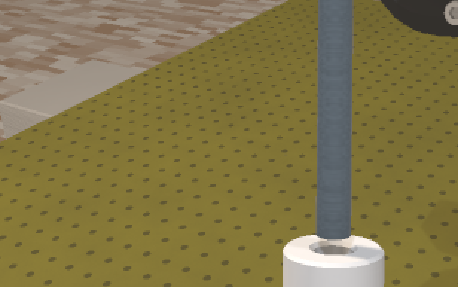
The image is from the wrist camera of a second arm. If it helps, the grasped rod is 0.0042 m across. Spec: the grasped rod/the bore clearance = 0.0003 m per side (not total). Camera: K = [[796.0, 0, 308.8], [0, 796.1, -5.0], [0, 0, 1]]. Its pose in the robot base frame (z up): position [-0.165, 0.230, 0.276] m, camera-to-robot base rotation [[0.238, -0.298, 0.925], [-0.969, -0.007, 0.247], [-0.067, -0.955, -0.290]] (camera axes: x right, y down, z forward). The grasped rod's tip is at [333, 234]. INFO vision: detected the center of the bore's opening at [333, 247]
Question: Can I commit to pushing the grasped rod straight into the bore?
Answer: Yes. It's lined up and straight, so slide it straight in.

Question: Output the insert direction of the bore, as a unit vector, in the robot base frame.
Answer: [-0.31, 0.00, -0.95]

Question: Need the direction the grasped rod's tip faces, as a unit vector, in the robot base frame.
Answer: [-0.31, 0.00, -0.95]

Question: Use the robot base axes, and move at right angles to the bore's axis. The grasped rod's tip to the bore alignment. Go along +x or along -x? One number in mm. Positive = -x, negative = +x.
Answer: 0.0

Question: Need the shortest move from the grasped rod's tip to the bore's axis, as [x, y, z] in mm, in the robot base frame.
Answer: [0.0, 0.0, 0.0]

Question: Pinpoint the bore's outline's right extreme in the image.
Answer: [353, 248]

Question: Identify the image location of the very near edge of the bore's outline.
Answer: [333, 254]

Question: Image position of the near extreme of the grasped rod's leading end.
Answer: [333, 240]

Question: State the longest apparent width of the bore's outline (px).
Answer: 40 px

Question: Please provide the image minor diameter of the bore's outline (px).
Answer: 12 px

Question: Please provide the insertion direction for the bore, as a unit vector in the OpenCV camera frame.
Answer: [-0.01, 1.00, -0.01]

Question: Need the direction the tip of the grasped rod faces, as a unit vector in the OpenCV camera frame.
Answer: [-0.01, 1.00, -0.01]

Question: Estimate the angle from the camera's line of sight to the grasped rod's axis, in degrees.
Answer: 74°

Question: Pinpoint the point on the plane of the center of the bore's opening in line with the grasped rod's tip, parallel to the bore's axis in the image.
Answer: [333, 247]
